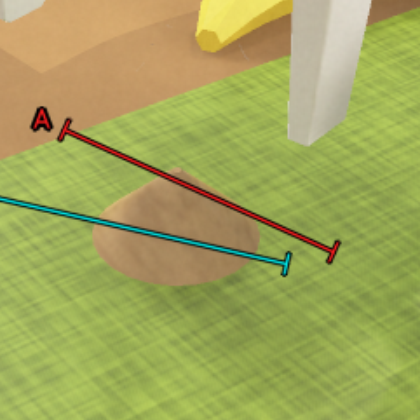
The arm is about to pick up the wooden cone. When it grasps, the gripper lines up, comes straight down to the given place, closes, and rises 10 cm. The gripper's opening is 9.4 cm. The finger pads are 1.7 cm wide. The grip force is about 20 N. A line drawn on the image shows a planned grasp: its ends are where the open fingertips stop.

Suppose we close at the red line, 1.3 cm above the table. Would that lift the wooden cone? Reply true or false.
false
